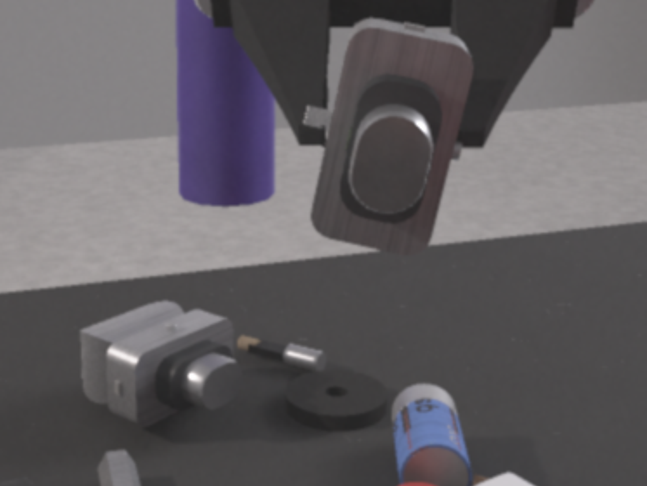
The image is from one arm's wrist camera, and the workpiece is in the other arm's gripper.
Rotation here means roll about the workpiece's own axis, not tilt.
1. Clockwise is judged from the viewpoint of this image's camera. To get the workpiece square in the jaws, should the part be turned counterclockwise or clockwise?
Counterclockwise
